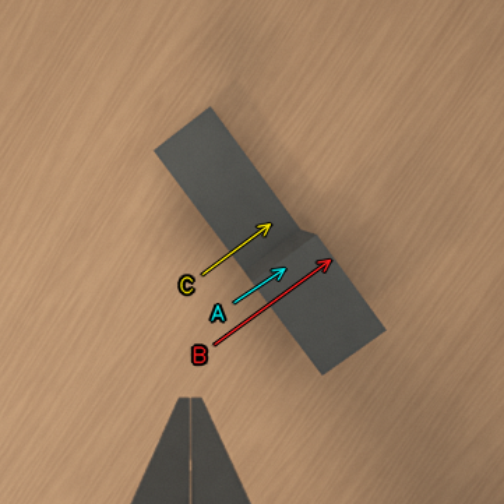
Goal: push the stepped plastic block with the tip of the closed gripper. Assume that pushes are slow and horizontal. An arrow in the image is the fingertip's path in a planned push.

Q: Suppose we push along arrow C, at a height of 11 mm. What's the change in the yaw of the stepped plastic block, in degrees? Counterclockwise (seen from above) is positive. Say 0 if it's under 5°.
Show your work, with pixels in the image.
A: The push goes from [202, 274] to [269, 224].
In the image, it goes mostly right.
The center of mass is at [284, 265].
The push's line passes above the center of mass.
Pushing right, above the center of mass, turns it clockwise.
Answer: -29
